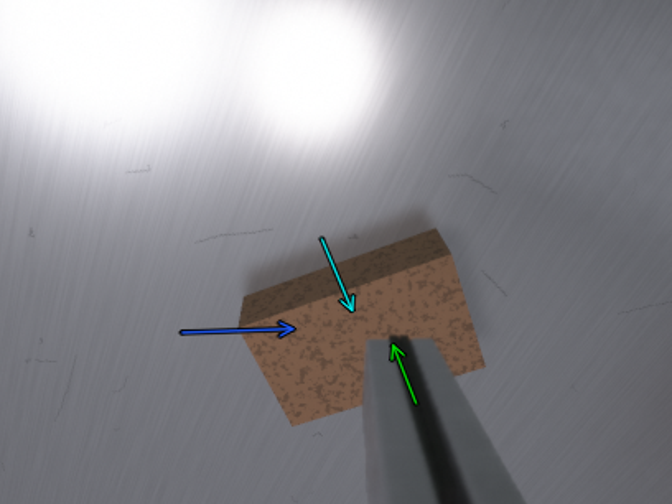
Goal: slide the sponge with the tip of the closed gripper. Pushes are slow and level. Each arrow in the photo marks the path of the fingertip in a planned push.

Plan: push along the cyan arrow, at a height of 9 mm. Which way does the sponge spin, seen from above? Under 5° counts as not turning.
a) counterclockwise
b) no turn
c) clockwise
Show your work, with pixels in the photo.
The push goes from [321, 238] to [352, 310].
In the photo, it goes mostly down.
The center of mass is at [361, 330]. Projected to the push's height, it's at [360, 326].
The push's line passes through the center of mass.
Pushing down, through the center of mass, slides it with almost no turn.
Answer: b
